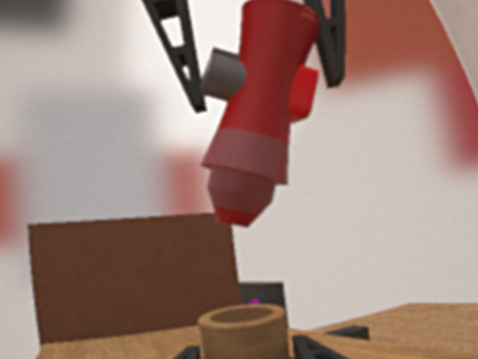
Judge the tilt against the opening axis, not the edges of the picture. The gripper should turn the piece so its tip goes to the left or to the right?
So the tip goes to the right.
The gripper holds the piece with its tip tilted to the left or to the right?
The tip is tilted to the left.
